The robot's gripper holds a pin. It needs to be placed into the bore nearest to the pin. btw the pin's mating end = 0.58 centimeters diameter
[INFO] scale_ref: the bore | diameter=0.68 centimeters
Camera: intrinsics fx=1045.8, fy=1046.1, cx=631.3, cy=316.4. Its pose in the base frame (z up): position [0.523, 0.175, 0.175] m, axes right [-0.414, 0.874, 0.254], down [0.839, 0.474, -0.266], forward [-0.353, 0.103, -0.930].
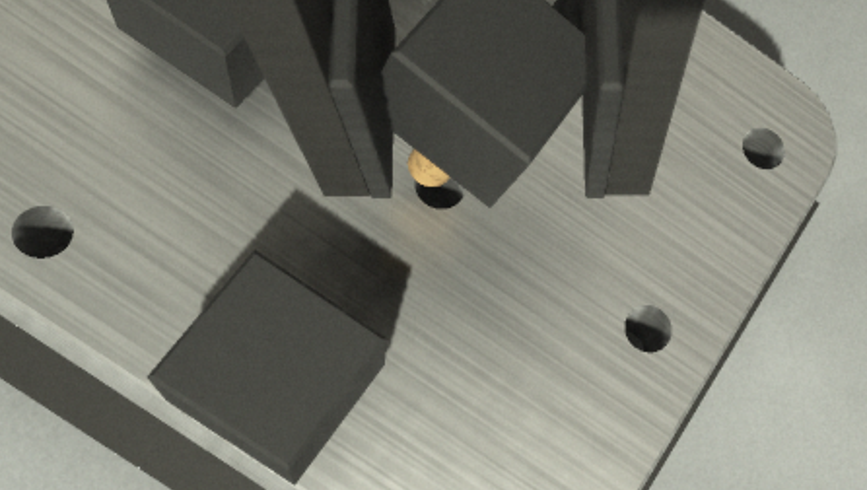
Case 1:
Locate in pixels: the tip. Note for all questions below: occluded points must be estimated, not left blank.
(428, 167)

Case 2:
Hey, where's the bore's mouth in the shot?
(440, 185)

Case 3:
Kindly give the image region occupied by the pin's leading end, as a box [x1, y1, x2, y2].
[411, 151, 445, 184]

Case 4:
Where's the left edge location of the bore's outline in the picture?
(415, 180)

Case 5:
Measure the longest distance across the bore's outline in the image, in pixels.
51 px

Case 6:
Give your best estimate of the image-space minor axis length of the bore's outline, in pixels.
46 px

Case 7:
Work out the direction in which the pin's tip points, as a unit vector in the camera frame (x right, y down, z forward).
[-0.43, 0.25, 0.87]

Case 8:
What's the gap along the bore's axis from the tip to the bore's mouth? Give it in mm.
3 mm

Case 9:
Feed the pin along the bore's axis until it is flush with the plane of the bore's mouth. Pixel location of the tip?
(426, 178)

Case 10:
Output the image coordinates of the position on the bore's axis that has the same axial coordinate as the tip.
(442, 175)

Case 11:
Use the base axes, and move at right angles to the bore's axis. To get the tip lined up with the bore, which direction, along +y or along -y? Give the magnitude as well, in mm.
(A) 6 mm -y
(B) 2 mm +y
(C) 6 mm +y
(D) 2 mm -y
B

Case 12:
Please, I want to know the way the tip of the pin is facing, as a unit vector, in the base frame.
[0.09, -0.17, -0.98]

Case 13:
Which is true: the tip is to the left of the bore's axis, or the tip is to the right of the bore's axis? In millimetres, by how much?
left, 2 mm

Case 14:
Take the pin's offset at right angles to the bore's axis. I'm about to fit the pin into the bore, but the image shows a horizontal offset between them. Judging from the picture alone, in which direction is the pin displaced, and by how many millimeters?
Left, 2 mm.

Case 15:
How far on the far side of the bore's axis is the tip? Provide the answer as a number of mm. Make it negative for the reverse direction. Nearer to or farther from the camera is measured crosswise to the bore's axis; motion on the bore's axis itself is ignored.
1

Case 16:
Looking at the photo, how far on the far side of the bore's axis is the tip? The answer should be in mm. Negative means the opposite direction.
1

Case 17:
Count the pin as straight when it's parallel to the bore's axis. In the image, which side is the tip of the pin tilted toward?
Left

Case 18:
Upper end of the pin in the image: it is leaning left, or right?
right

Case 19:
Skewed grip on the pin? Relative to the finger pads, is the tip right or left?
left

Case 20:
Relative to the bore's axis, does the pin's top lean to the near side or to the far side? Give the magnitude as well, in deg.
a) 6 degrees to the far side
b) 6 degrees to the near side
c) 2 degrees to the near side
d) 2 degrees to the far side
d

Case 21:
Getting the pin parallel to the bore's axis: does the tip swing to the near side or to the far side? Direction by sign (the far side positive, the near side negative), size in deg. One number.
2

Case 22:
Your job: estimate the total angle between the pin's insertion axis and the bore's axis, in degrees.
11 degrees
